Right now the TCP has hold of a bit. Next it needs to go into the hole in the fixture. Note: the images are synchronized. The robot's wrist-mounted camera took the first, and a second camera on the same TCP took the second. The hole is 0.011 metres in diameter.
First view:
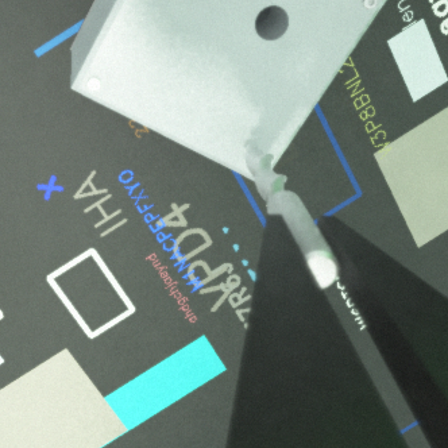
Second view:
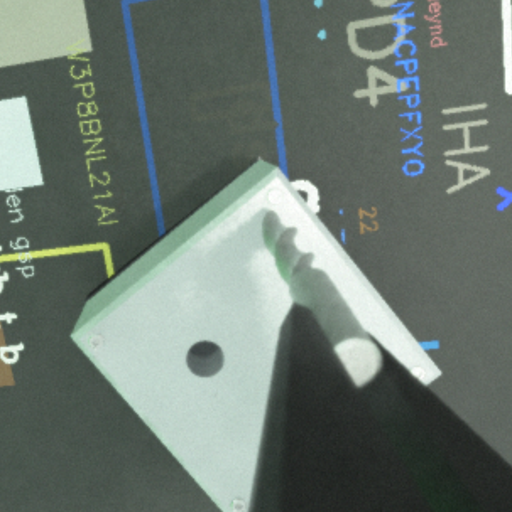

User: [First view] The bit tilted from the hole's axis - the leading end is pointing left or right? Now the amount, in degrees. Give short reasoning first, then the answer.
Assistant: Leading end at [256, 154]
50 mm back along its center line: [282, 203]
If it were straight, that would be at [296, 222]
The difference has a component of 15.8 px left
At about 3.57 px/mm, that's 15.8 / 3.57 = 4.4 mm
Its rear end leans asin(4.4 / 50) = 5° that way, so its leading end points right
So: Right, 5°
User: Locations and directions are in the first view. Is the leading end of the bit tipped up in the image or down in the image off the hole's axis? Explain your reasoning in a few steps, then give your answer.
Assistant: Leading end at [256, 154]
50 mm back along its center line: [282, 203]
If it were straight, that would be at [296, 222]
The difference has a component of 19.4 px up in the image
At about 3.26 px/mm, that's 19.4 / 3.26 = 6.0 mm
Its rear end leans asin(6.0 / 50) = 7° that way, so its leading end points down in the image
So: Down
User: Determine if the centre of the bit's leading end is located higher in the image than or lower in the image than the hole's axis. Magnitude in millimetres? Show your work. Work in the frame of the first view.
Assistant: Leading end at [256, 154], hole at [271, 23]
Gap along the axis ≈ 4.7 mm
Pushed straight in, it lands at [253, 149]
Its miss has a component of 125.7 px down in the image
Scale that way ≈ 2.96 px/mm
Offset = 125.7 / 2.96 = 42.5 mm
So: Lower, 42.5 mm
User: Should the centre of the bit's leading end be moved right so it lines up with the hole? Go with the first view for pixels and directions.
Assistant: Yes
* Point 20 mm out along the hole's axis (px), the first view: [288, 38]
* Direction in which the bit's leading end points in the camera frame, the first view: [0.01, -0.37, 0.93]
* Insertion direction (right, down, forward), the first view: [-0.08, -0.47, 0.88]
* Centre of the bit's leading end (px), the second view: [274, 225]
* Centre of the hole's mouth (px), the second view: [205, 359]
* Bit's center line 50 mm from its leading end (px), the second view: [307, 283]
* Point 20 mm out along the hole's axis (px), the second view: [208, 378]
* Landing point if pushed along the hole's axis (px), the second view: [272, 223]
